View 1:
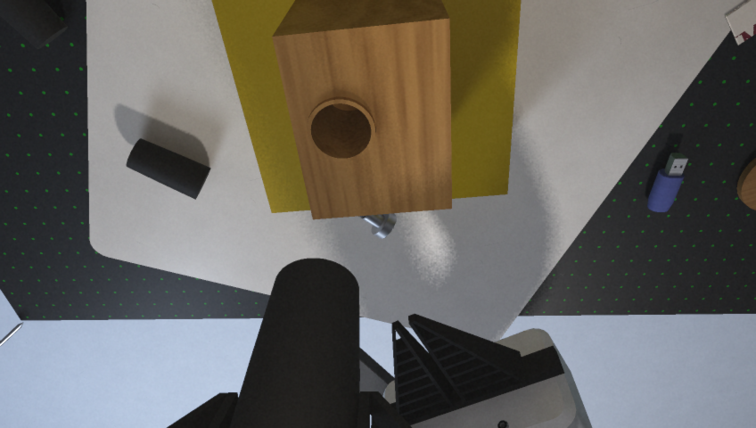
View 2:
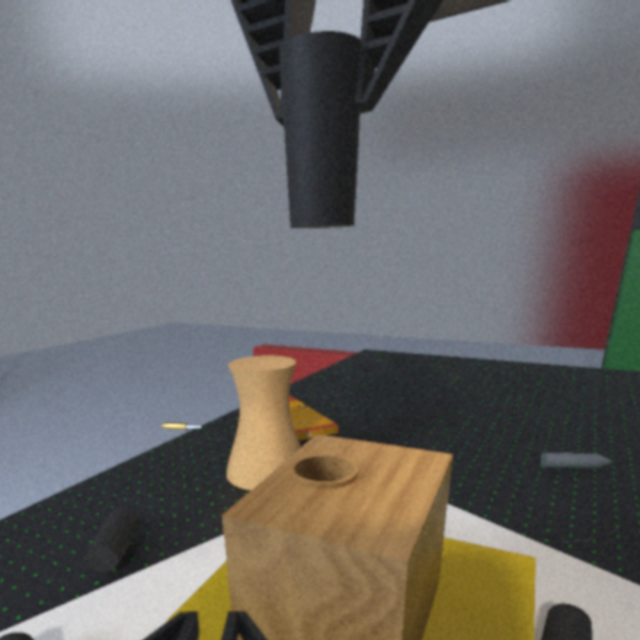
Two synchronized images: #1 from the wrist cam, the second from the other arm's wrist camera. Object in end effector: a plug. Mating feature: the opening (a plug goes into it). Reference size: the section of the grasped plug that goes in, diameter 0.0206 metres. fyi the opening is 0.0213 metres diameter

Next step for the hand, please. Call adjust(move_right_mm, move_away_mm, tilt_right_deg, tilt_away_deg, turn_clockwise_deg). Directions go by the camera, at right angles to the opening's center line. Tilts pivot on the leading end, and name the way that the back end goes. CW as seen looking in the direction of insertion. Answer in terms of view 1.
adjust(0.2, 0.0, 0, 0, 0)
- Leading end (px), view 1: (316, 290)
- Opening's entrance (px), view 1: (341, 132)
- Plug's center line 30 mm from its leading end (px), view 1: (298, 415)
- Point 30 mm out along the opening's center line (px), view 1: (334, 176)
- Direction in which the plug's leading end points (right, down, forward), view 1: [0.00, -0.59, 0.81]
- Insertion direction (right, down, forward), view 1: [0.00, -0.59, 0.81]
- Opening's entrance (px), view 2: (323, 468)
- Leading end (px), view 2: (322, 226)
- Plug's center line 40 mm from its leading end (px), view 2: (321, 60)
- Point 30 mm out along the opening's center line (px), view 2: (323, 386)
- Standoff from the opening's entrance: 7.83 cm
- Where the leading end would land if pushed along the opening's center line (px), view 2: (323, 467)
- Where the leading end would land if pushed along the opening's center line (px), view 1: (340, 132)
